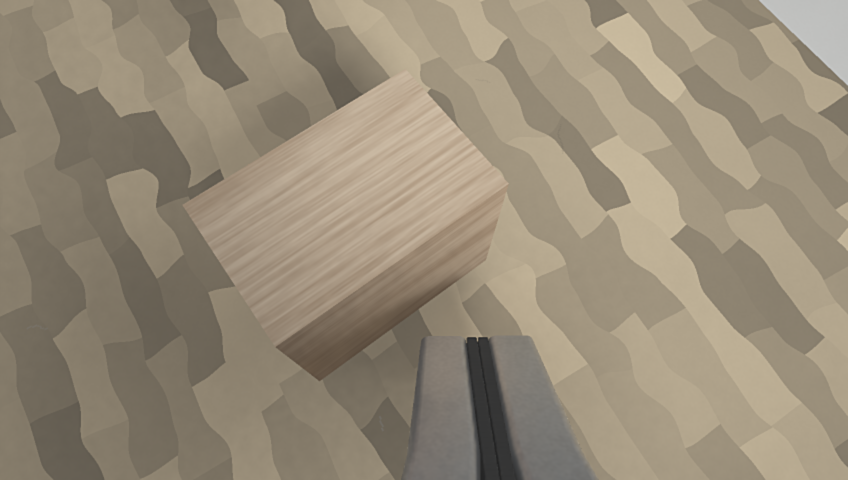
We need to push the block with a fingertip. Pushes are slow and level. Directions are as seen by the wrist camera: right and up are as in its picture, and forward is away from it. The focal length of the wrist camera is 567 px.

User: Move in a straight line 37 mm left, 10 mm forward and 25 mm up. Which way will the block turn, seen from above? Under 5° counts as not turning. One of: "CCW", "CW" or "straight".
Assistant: CW

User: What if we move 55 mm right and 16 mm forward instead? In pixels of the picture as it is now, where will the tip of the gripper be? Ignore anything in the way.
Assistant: (712, 368)
